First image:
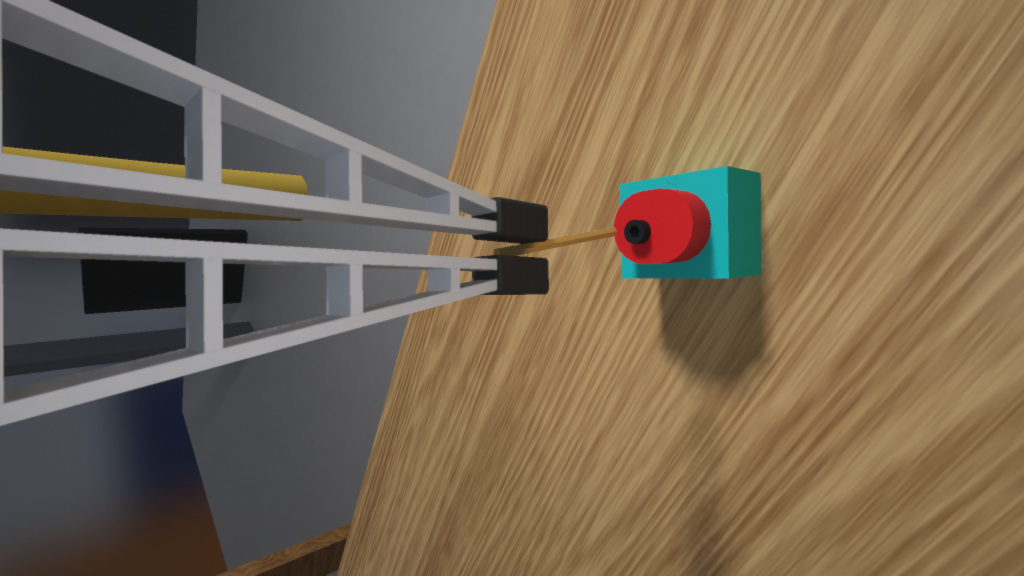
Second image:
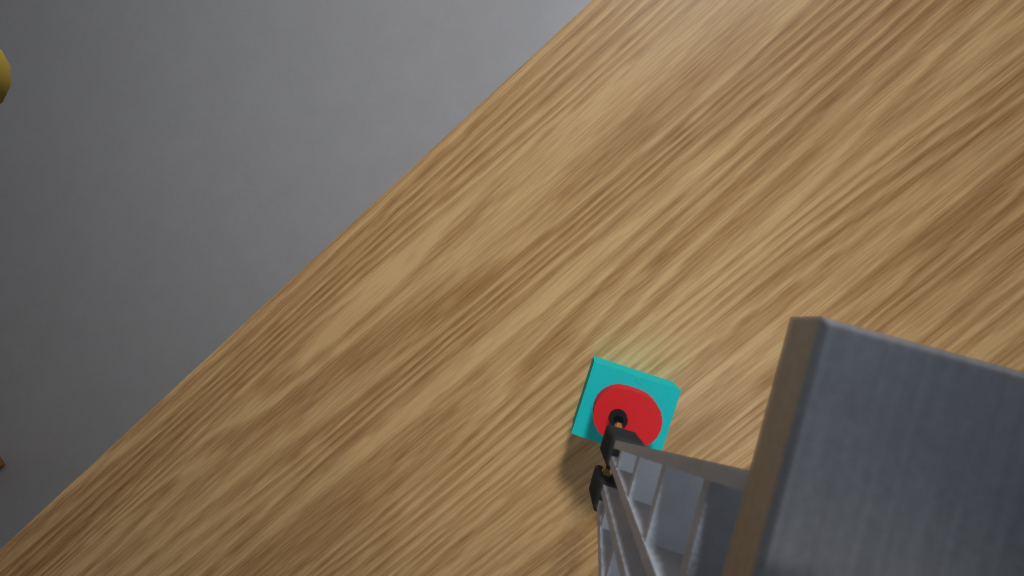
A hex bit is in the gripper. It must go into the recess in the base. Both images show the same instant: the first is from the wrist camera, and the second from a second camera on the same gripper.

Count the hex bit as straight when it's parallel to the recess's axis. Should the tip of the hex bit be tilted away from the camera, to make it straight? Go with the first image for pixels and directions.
Yes
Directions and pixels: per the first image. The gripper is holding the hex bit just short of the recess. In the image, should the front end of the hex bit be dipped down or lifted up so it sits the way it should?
down
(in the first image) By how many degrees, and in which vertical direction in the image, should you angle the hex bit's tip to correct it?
8° down
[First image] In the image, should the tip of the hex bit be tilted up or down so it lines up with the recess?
down
